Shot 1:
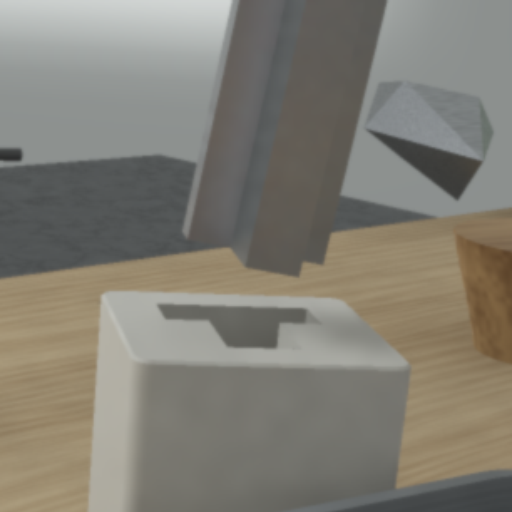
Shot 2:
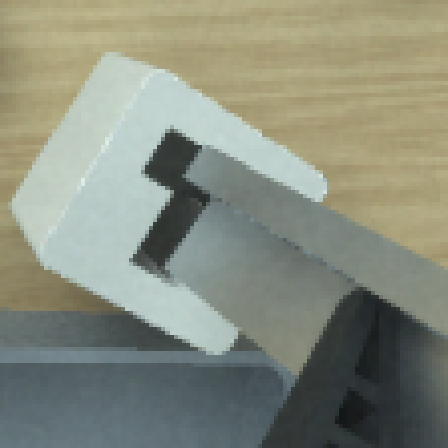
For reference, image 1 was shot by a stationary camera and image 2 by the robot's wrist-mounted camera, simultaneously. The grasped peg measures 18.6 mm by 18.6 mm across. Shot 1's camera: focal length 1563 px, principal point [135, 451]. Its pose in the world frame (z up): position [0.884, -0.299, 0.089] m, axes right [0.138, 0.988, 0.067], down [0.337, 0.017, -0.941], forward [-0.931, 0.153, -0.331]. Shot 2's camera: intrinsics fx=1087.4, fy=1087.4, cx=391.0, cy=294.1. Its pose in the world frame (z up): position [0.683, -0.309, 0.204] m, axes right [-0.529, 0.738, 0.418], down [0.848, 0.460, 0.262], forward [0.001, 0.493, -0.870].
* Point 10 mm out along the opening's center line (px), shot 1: [254, 251]
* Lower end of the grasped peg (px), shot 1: [260, 257]
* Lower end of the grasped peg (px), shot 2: [216, 228]
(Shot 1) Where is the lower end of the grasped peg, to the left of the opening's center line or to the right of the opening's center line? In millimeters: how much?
1 mm right
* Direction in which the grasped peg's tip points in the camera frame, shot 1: [-0.20, 0.93, 0.29]
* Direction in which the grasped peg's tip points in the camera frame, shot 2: [-0.52, -0.31, 0.79]
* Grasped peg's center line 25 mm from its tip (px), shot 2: [290, 277]
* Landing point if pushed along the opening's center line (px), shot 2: [200, 216]
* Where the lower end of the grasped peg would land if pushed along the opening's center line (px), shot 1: [253, 323]
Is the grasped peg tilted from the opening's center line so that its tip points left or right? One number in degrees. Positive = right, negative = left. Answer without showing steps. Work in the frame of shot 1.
-7
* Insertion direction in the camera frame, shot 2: [-0.42, -0.26, 0.87]
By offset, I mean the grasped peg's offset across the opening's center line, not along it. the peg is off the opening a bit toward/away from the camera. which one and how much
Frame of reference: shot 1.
away, 1 mm
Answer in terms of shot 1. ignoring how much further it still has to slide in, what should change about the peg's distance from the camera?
make it closer
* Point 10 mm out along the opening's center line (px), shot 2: [208, 233]
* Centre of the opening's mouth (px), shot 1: [247, 326]
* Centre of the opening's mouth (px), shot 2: [191, 219]
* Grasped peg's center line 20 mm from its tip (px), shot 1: [295, 104]
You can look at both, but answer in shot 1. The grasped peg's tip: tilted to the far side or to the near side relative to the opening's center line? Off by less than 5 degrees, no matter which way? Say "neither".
neither
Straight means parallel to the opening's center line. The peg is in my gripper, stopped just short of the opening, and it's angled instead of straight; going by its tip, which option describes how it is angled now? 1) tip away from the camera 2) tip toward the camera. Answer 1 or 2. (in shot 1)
2
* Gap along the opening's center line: 9 mm
